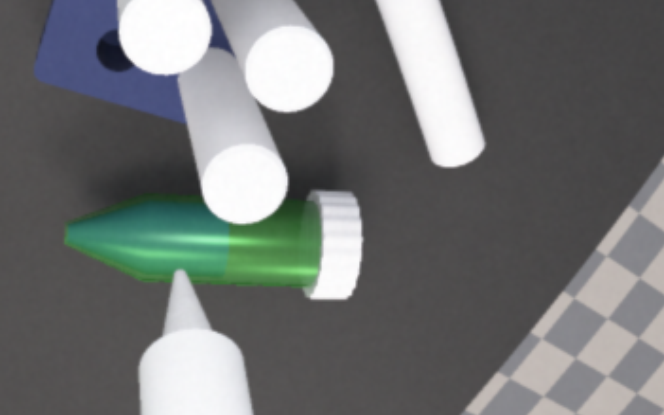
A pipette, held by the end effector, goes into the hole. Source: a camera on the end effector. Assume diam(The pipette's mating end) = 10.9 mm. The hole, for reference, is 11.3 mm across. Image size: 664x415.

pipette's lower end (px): [180, 274]
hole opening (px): [118, 50]
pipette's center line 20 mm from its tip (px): [189, 348]
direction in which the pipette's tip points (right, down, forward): [-0.01, -0.50, 0.87]
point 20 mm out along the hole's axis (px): [120, 74]
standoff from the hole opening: 86.6 mm
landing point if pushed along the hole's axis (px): [155, 109]
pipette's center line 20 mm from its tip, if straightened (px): [188, 334]
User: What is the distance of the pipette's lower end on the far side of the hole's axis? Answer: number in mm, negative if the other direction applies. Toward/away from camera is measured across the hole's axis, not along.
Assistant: 16.7
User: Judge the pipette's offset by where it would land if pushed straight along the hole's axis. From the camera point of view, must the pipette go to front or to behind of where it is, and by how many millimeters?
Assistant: To front, 16.7 mm
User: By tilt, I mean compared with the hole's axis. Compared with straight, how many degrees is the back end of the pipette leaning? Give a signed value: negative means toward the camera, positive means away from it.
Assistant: +8°
